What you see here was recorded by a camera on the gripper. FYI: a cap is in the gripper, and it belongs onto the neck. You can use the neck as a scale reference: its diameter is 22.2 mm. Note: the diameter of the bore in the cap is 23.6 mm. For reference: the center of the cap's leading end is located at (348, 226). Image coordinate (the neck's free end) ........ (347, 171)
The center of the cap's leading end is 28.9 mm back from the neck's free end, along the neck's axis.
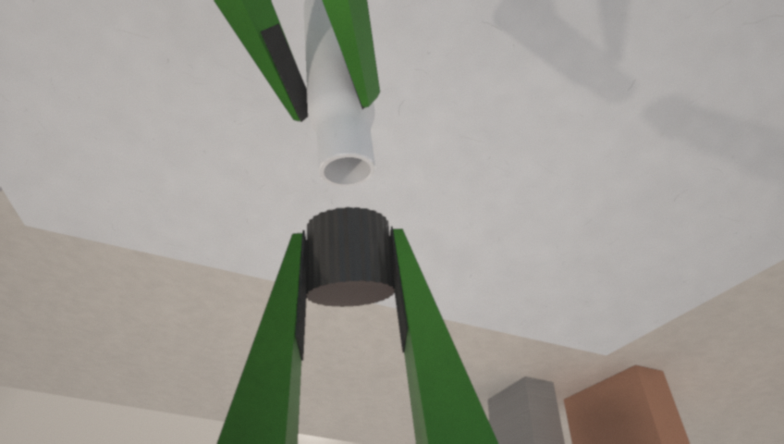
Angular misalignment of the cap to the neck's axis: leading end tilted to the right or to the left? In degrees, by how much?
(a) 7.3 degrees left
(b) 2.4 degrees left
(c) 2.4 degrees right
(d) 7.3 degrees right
c
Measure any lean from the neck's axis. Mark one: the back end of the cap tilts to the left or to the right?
left
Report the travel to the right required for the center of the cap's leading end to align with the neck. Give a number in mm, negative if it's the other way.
2
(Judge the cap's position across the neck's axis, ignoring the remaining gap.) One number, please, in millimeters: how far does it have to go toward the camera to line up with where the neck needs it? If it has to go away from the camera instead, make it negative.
-9 mm
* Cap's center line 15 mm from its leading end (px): (349, 268)
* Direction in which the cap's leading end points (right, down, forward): [-0.09, -0.89, 0.44]
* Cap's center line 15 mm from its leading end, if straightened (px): (351, 268)
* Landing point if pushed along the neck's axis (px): (341, 157)
